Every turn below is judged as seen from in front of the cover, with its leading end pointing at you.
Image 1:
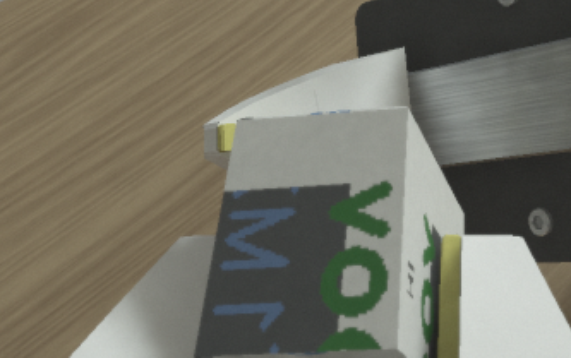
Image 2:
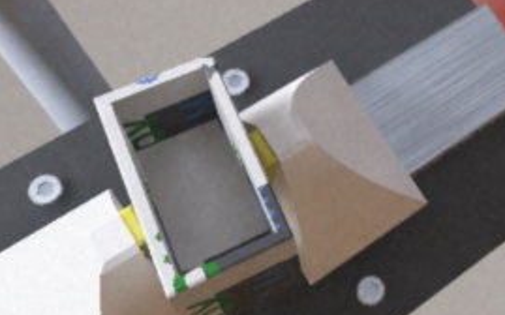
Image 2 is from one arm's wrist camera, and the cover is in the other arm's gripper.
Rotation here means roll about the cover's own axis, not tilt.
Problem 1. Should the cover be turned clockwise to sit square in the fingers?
no

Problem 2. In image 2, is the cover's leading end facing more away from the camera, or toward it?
toward
